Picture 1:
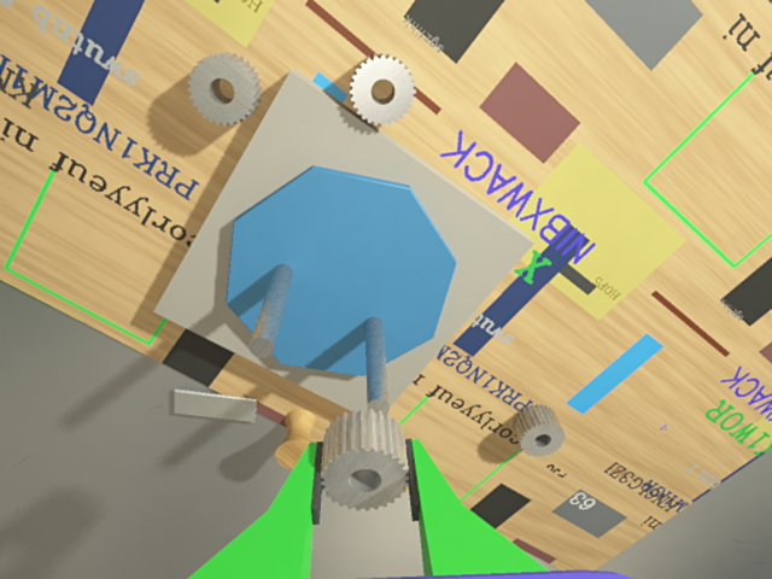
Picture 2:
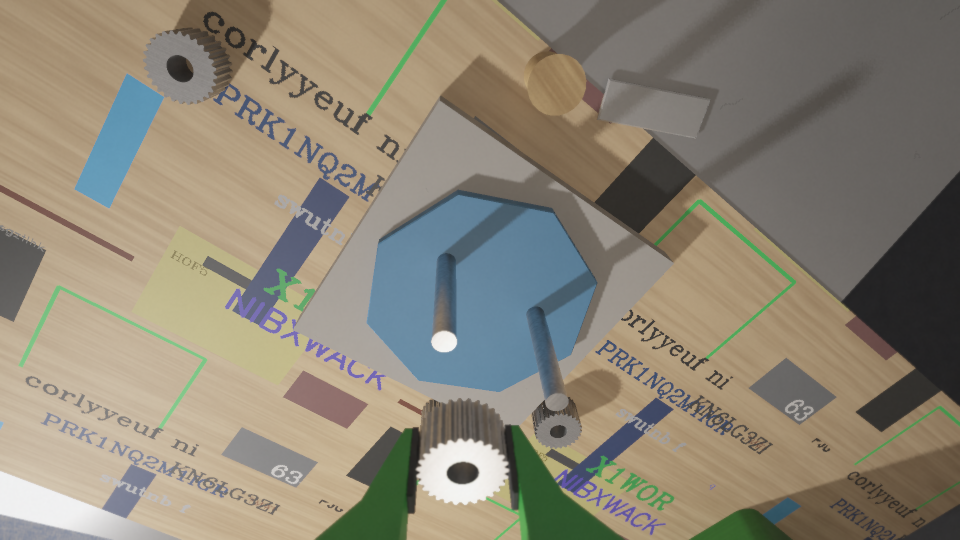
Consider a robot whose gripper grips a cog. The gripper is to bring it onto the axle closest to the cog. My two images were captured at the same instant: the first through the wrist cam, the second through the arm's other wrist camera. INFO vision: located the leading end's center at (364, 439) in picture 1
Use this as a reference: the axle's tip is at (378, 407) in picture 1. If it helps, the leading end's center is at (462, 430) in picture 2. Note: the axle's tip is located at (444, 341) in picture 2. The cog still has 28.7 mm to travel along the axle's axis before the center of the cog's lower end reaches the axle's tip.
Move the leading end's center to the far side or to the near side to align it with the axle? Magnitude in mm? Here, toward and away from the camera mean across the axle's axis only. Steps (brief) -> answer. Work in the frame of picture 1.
Picture 1: leading end at (364, 439), axle at (378, 407)
Picture 2: leading end at (462, 430), axle at (444, 341)
Let g be the gap along the axis, d the offset away from picture 1's camera, and s the offset to the right in picture 1
s ≈ -5.2 mm
In picture 1 it looks 9.5 mm out along the axis: 0.66 g + 0.76 d + 0.02 s = 9.5
In picture 2 it looks 26.3 mm out along the axis: 0.58 g - 0.81 d + 0.06 s = 26.3
Solving: g = 28.7 mm, d = -12.3 mm
Answer: 12.3 mm to the far side
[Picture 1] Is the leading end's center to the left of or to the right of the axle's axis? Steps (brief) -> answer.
Leading end at (364, 439), axle at (378, 407)
Gap along the axis ≈ 28.7 mm
Pushed straight on, it lands at (363, 382)
Its miss has a component of 14.2 px left
Scale that way ≈ 2.72 px/mm
Offset = 14.2 / 2.72 = 5.2 mm
Answer: Left
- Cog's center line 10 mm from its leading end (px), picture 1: (364, 464)
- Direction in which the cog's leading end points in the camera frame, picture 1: [-0.04, -0.47, 0.88]
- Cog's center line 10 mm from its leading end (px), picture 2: (462, 456)
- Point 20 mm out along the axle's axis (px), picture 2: (443, 380)
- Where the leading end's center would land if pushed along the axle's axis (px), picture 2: (460, 370)
